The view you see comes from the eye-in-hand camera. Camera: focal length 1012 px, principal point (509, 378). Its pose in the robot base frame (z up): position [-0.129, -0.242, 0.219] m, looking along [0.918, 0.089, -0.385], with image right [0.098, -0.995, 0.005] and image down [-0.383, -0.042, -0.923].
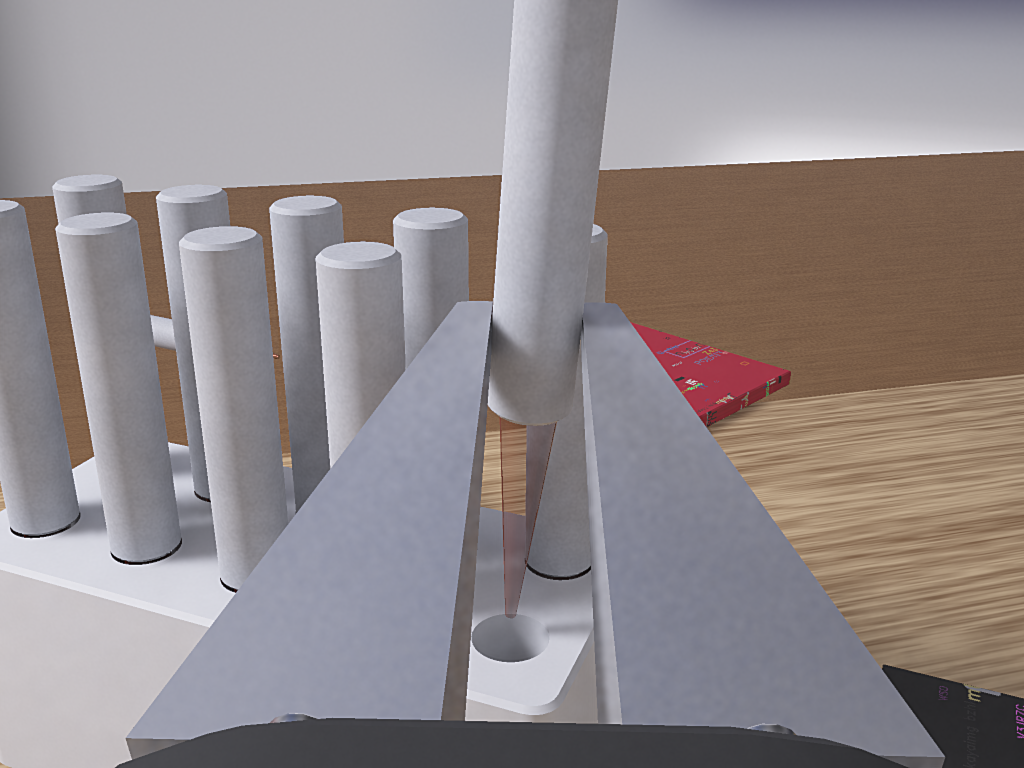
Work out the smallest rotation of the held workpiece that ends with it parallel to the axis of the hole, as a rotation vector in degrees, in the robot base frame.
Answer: [-4, 3, 0]
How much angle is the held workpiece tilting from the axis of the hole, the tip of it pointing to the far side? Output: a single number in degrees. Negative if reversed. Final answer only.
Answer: 4
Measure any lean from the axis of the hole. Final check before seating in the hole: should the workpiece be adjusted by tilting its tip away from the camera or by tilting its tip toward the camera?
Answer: It should be adjusted by tilting its tip 4° toward the camera.
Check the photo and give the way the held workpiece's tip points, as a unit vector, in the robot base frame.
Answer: [0.06, 0.07, -1.00]
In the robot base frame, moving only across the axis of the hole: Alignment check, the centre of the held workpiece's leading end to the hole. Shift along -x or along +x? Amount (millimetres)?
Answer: -x, 1.6 mm
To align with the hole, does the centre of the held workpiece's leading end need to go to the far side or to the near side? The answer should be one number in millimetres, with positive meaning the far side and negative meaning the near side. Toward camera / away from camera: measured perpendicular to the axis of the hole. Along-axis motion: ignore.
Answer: -1.6
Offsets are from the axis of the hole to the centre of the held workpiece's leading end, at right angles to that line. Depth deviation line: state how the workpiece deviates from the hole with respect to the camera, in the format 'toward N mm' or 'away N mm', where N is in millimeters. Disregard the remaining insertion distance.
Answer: away 1.6 mm
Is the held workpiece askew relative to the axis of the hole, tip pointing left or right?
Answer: Left
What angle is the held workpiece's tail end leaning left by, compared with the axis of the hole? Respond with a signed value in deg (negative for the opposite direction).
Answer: -4
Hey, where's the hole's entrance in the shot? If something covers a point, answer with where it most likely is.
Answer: (510, 637)
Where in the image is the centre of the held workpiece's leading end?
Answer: (510, 614)
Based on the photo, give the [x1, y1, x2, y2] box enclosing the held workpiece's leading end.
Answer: [505, 611, 515, 618]
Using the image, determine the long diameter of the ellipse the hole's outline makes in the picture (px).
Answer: 78 px
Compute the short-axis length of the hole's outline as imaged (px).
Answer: 48 px
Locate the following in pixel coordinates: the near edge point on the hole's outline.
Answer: (510, 662)
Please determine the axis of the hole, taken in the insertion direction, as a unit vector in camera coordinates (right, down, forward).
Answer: [0.00, 0.92, 0.39]
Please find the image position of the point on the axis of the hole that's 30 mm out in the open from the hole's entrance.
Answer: (511, 502)
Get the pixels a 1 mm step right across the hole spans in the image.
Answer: 5.1
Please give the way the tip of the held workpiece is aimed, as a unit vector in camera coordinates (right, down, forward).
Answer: [-0.07, 0.89, 0.44]
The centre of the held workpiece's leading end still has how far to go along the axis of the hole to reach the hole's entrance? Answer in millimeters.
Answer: 4.1 mm
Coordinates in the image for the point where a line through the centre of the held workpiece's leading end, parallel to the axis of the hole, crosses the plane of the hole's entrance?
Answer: (510, 632)
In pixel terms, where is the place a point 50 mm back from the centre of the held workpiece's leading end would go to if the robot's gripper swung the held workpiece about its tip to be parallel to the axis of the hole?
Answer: (512, 377)
